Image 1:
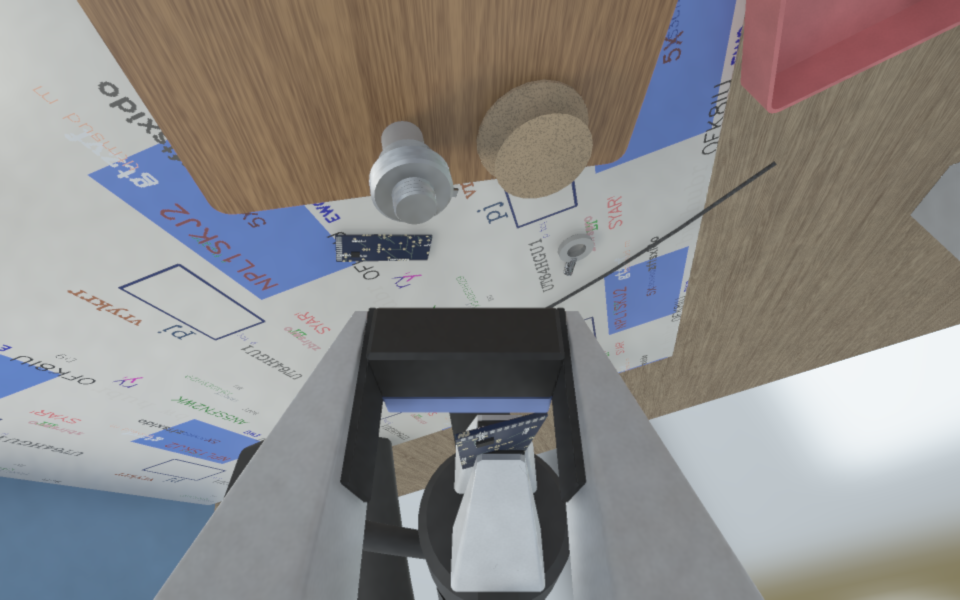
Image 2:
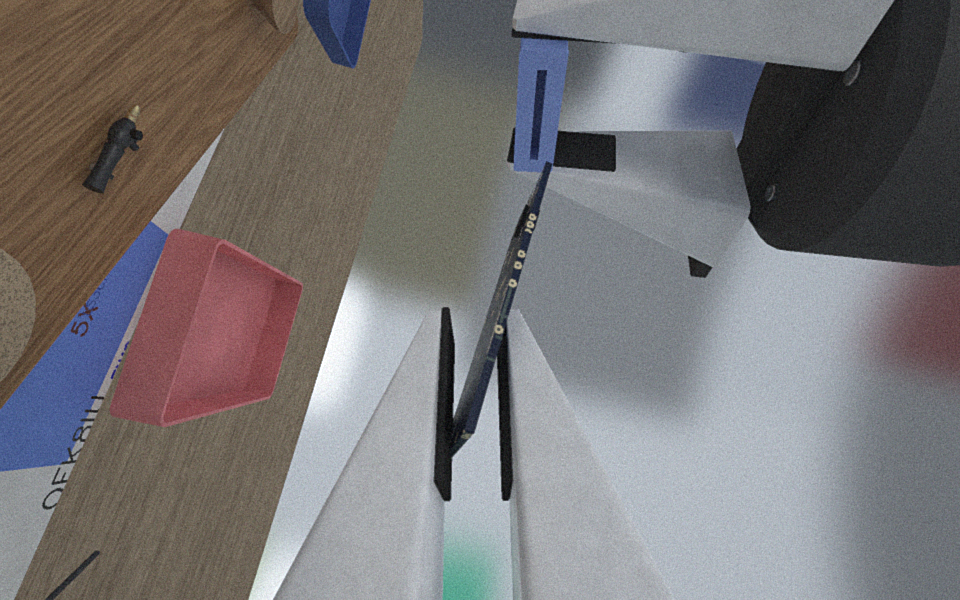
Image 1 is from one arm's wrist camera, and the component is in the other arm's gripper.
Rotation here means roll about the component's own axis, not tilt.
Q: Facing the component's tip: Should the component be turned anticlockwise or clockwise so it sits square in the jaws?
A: clockwise
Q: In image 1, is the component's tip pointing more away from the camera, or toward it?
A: toward
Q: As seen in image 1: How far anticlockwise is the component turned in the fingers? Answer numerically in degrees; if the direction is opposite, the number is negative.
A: 14.9
